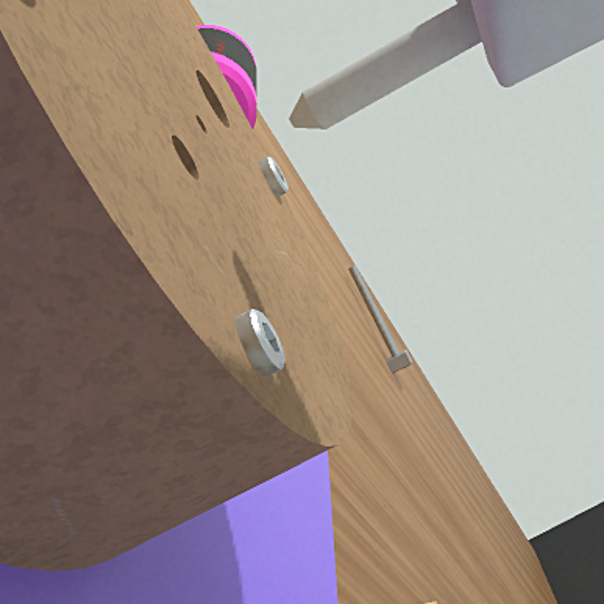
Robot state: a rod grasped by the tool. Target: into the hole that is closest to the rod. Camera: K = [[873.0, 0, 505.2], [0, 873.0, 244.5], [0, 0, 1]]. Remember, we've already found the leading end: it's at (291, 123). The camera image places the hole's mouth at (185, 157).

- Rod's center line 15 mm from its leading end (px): (412, 55)
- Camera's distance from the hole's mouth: 9.7 cm
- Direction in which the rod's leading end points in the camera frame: [-0.87, 0.49, 0.03]
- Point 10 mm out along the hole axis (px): (273, 115)
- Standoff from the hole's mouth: 11 mm
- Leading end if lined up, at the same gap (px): (282, 111)
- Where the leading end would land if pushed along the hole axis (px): (199, 167)

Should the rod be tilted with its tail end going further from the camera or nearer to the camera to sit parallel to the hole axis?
Further

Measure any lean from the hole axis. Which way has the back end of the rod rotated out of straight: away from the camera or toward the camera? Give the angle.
Toward the camera, 4°

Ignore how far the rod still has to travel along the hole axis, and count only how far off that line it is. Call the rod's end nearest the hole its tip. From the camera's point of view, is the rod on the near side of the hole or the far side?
The far side.
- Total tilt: 6°
